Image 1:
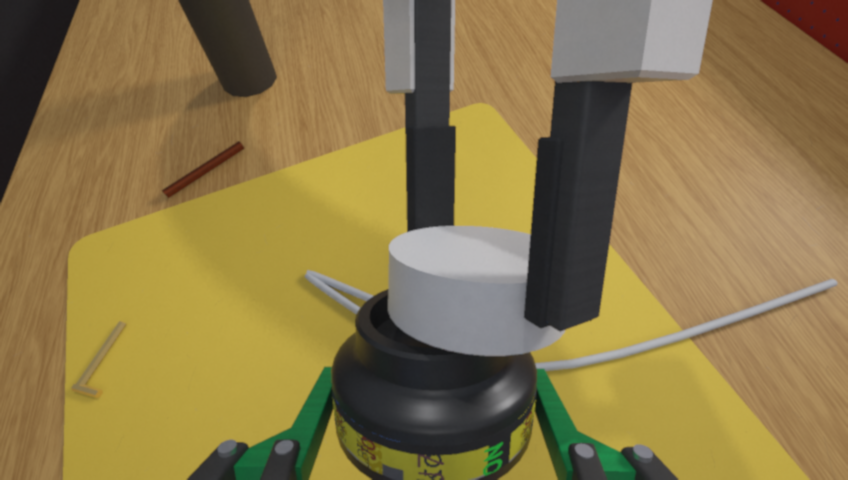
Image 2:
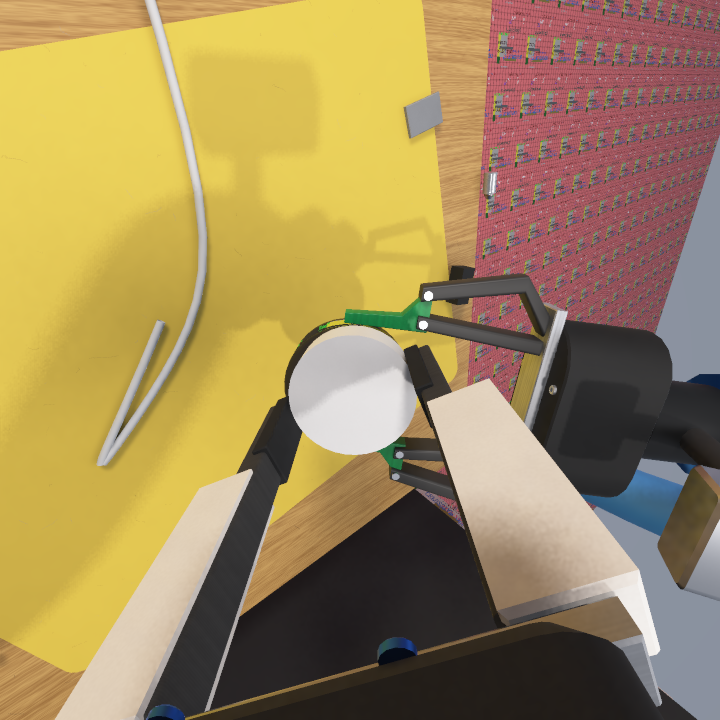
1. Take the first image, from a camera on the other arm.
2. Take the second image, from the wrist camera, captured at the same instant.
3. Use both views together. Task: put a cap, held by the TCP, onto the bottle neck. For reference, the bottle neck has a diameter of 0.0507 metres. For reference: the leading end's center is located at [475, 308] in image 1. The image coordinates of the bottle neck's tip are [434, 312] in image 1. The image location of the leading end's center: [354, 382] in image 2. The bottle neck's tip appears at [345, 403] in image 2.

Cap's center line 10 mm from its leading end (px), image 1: [477, 278]
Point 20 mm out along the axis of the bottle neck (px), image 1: [434, 253]
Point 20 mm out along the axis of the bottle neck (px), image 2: [343, 422]
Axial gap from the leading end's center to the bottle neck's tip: 3.0 mm
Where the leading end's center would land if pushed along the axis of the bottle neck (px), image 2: [355, 379]
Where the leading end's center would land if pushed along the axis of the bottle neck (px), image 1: [475, 316]

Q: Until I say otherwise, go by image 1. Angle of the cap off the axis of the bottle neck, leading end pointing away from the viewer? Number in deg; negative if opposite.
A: -1.9

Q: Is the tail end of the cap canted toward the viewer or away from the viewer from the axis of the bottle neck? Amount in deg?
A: 1.9° away

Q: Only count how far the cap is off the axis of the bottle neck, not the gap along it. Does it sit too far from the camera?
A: No.

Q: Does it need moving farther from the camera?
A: Yes.

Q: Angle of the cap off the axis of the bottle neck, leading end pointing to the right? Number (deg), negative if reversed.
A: -2.2

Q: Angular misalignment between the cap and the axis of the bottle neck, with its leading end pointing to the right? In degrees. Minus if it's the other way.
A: -2.2

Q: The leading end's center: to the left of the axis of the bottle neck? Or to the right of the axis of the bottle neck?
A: Right
